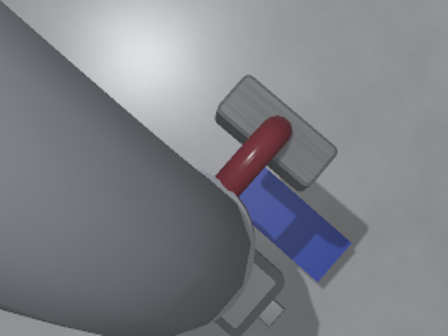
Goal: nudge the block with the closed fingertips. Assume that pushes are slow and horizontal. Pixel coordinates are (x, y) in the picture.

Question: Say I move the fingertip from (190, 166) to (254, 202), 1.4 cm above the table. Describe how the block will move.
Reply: It slides along with almost no turn.
